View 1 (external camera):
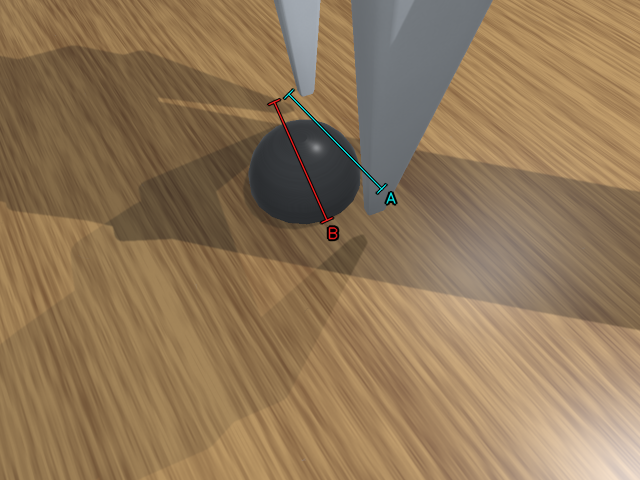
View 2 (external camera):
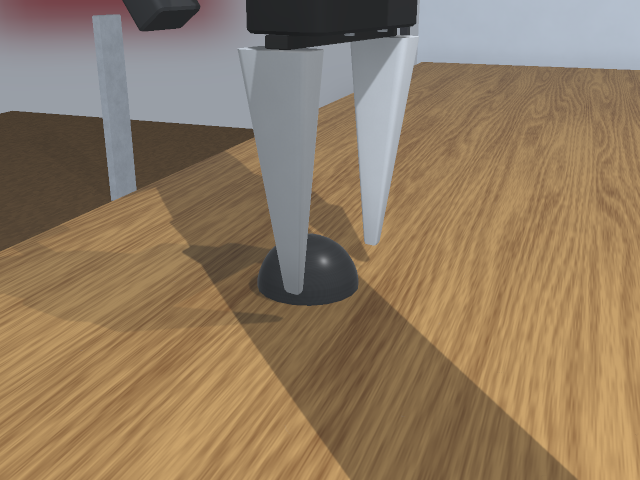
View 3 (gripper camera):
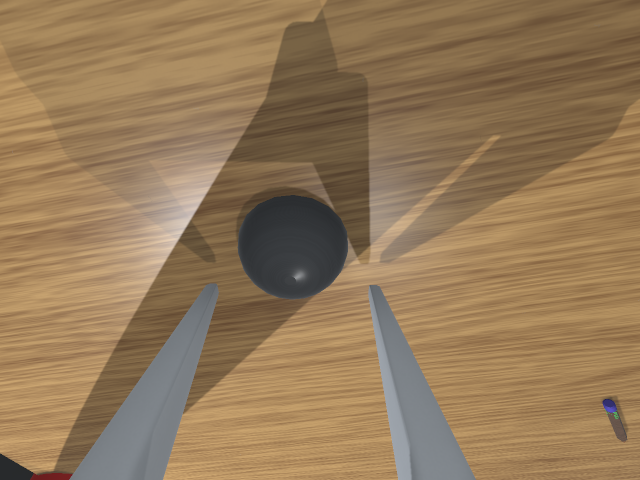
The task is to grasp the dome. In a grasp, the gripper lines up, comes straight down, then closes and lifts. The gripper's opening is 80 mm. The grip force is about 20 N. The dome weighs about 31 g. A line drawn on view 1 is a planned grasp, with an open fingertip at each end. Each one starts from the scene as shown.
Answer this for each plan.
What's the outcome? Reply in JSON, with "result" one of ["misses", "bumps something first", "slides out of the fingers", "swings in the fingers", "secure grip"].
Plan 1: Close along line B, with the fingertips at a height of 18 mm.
{"result": "slides out of the fingers"}
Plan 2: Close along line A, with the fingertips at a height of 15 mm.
{"result": "slides out of the fingers"}
